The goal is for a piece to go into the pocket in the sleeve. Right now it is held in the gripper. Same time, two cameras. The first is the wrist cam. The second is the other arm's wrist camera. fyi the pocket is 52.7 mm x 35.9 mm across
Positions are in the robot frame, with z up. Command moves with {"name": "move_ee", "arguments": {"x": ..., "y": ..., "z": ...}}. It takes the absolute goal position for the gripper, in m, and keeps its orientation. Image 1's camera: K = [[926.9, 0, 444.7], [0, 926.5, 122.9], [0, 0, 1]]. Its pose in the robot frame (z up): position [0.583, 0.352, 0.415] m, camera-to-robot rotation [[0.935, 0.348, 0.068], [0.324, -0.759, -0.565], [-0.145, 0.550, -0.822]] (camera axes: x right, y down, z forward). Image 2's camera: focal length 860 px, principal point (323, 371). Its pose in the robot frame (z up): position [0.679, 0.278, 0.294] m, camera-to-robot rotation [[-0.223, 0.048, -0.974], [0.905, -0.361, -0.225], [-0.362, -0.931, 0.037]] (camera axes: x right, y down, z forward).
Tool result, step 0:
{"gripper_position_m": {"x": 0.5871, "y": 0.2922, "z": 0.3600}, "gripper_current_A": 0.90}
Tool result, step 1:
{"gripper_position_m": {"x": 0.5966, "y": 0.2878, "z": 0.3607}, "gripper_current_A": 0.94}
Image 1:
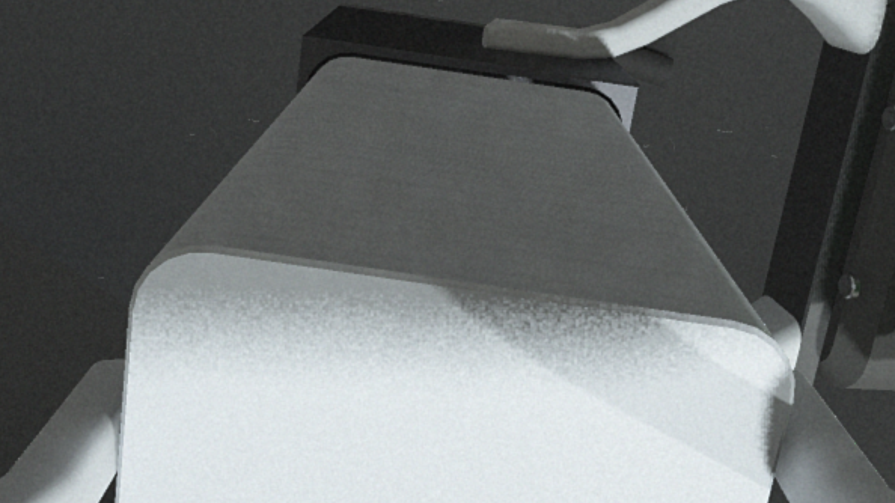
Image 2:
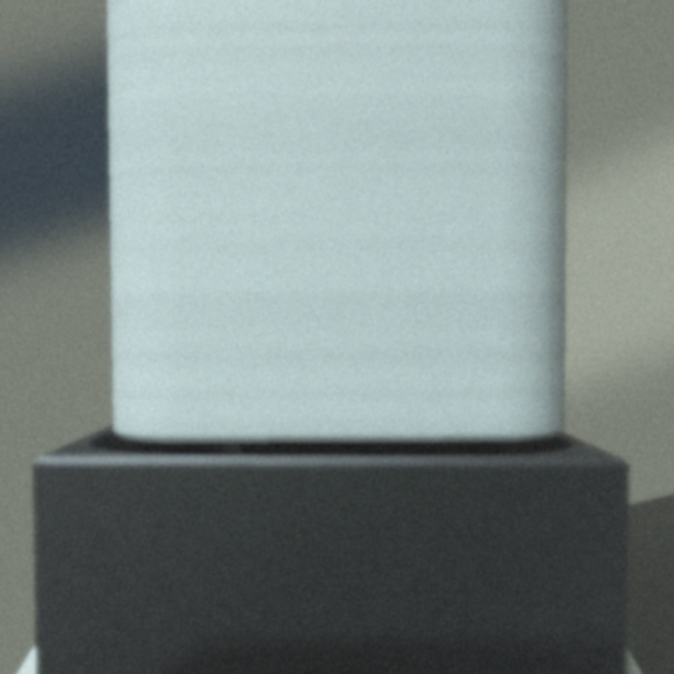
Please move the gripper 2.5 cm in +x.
{"name": "move_ee", "arguments": {"x": 0.6216, "y": 0.2878, "z": 0.3607}}
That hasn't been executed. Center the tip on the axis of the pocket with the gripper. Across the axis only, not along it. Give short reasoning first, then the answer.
Now at {"x": 0.5966, "y": 0.2878, "z": 0.3607}
Move by {"x": 0.0002, "y": -0.0006, "z": 0.0002}
x: 0.5966 + 0.0002 = 0.5968
y: 0.2878 - 0.0006 = 0.2872
z: 0.3607 + 0.0002 = 0.3609
So: {"name": "move_ee", "arguments": {"x": 0.5968, "y": 0.2872, "z": 0.3609}}
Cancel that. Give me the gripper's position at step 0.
{"x": 0.5871, "y": 0.2922, "z": 0.3600}
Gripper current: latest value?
0.94 A
